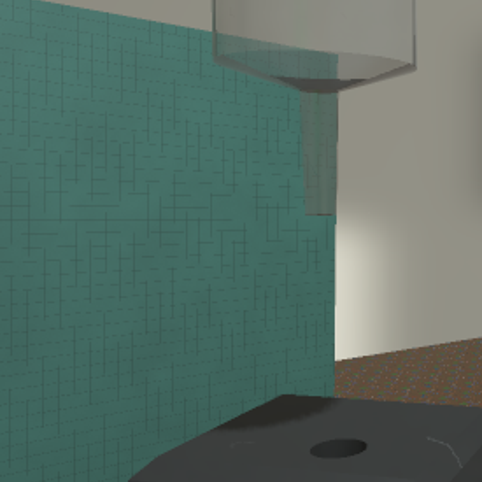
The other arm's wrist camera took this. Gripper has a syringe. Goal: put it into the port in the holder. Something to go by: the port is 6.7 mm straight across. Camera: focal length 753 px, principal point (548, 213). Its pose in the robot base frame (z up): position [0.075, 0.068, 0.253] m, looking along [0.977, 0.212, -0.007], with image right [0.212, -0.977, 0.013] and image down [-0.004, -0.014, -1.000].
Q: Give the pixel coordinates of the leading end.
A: (320, 214)
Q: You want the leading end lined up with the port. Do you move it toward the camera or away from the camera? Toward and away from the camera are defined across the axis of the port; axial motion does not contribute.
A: Toward
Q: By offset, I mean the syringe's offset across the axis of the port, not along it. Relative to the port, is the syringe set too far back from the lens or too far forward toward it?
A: Too far back from the lens, 3.3 mm.
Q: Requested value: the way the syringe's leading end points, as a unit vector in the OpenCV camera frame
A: [0.00, 1.00, 0.05]
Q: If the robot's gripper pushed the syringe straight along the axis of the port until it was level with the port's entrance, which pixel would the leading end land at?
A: (324, 440)
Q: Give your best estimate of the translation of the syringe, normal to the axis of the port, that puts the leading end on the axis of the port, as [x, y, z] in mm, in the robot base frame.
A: [-2.1, -3.1, -0.1]
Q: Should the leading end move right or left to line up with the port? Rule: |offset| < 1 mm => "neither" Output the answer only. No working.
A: Right
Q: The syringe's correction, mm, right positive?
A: 1.7 mm
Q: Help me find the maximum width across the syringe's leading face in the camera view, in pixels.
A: 31 px
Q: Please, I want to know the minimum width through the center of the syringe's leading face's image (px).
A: 1 px
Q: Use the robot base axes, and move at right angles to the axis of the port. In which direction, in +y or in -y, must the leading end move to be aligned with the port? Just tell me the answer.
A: -y
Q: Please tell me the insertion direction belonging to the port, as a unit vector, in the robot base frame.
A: [0.04, 0.00, -1.00]
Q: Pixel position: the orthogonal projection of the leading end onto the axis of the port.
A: (335, 215)
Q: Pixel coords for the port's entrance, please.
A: (338, 448)
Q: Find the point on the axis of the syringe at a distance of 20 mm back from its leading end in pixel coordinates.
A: (318, 50)
